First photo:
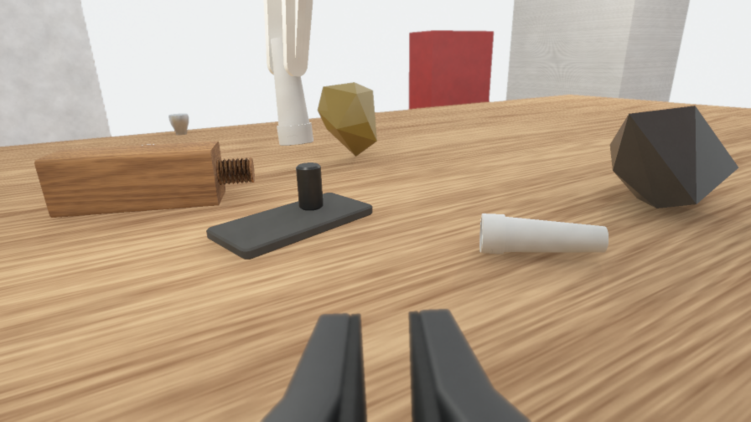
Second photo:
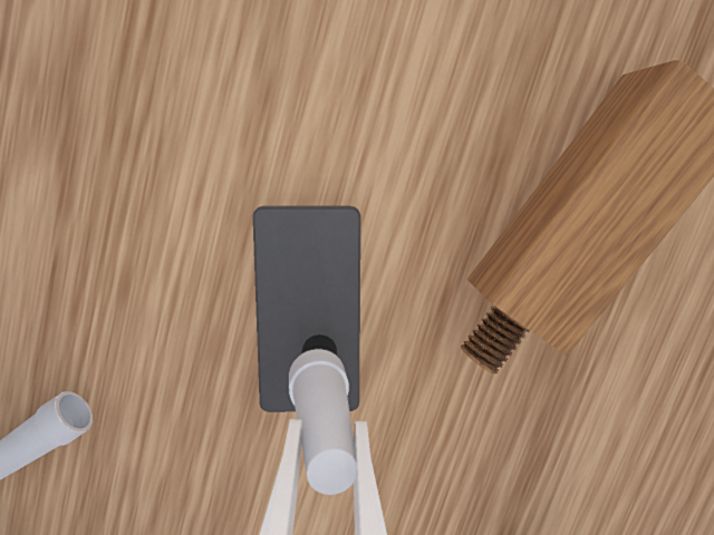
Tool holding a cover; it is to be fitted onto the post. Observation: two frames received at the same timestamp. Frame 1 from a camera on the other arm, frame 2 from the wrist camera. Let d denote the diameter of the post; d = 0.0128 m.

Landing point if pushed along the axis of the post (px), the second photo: (318, 360)
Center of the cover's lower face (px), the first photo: (296, 143)
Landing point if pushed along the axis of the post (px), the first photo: (298, 166)
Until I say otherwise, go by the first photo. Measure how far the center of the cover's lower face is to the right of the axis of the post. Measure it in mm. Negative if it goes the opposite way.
-4.9
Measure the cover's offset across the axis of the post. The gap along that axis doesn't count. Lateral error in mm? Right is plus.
-4.9 mm
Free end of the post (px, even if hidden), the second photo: (317, 376)
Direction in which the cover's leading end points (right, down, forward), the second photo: [-0.14, -0.22, 0.97]
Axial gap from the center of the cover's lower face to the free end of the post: 12.0 mm
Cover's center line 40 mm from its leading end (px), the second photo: (328, 448)
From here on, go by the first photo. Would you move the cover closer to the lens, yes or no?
No
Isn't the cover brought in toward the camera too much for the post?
Yes
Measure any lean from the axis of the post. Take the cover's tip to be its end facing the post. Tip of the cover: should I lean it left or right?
Left.
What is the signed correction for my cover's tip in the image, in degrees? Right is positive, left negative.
-3°
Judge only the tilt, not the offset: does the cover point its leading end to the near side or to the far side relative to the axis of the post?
Near side
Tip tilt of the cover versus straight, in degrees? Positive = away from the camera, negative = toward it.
-5°
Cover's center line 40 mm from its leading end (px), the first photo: (284, 58)
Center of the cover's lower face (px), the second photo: (317, 375)
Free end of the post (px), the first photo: (308, 164)
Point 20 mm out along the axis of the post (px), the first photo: (305, 125)
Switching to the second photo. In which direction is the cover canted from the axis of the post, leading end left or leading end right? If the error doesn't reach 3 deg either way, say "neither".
Left
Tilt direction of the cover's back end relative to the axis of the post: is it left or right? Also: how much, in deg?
Right, 6 deg
